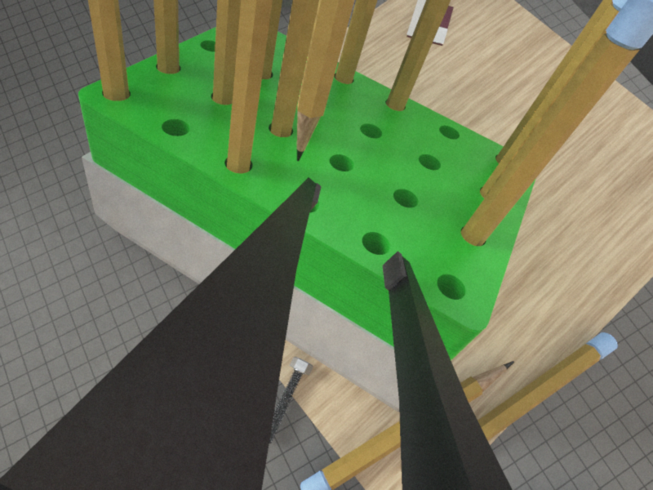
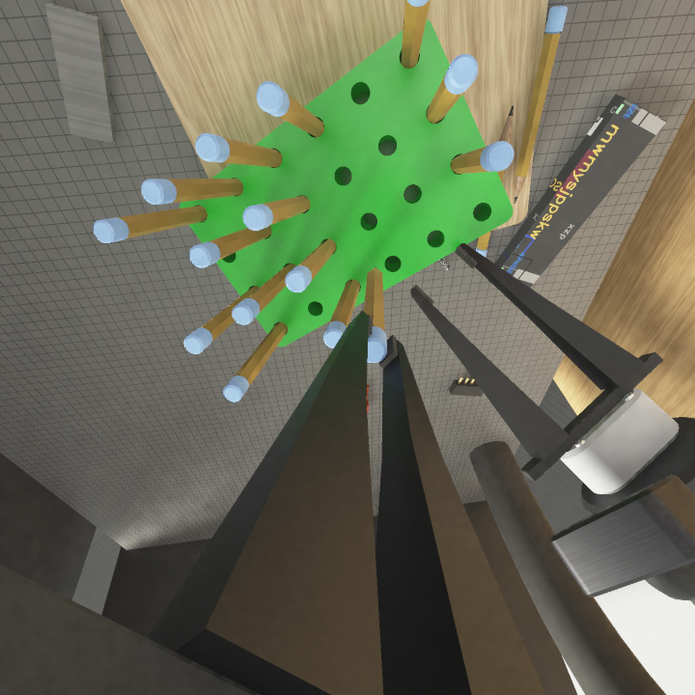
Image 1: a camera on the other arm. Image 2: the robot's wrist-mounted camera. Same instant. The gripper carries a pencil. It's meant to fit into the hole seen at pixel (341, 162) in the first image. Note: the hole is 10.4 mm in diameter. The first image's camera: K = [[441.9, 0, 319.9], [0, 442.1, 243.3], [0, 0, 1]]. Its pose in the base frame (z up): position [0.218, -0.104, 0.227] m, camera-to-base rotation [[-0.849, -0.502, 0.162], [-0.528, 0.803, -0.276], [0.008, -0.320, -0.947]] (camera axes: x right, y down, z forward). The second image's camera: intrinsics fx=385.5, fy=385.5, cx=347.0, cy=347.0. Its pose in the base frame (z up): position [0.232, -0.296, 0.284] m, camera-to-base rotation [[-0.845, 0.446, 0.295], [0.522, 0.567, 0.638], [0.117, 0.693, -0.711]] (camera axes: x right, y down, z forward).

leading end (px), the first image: [297, 160]
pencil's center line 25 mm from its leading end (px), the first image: [312, 101]
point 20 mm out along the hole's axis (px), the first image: [355, 121]
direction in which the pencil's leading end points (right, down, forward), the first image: [-0.22, 0.59, 0.78]
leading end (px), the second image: [375, 267]
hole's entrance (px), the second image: [368, 221]
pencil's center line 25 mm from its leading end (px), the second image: [374, 278]
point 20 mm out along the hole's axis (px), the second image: [366, 225]
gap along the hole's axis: 10.9 mm
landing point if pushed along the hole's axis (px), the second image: [376, 263]
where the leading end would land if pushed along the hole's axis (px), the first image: [292, 182]
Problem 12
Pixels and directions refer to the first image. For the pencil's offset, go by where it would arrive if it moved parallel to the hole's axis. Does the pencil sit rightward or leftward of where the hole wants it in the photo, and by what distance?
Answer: Leftward, 16.1 mm
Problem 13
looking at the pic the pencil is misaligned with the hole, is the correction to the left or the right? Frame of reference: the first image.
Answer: to the right
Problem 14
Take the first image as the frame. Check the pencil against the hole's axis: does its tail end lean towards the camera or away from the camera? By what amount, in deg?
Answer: 2.5° towards
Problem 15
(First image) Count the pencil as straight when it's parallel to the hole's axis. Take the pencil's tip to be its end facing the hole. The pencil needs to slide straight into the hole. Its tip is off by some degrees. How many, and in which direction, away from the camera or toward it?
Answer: 2.5 degrees, away from the camera.
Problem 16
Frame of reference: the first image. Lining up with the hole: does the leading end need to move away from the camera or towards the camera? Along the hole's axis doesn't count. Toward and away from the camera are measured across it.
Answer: away
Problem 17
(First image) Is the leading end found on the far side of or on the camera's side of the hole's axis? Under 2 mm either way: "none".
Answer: camera's side
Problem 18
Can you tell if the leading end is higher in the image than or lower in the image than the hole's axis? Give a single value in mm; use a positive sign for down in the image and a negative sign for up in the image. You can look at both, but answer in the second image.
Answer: +25.1
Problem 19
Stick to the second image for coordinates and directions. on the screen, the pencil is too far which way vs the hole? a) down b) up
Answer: a
